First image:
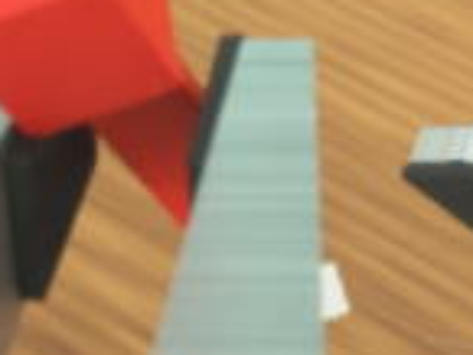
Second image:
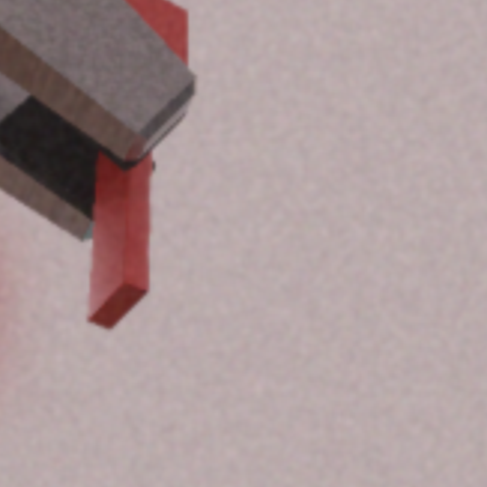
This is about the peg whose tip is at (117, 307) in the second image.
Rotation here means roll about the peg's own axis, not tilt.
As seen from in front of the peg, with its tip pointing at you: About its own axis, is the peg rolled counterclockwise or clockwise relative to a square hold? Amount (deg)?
Clockwise, 15 degrees

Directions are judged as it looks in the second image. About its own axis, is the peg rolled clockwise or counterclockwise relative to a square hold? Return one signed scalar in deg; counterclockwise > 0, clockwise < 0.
-15

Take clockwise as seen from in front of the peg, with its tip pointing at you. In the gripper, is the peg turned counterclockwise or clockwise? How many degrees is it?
Clockwise, 15 degrees

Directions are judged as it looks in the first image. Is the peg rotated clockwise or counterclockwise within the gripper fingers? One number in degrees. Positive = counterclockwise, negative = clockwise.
15
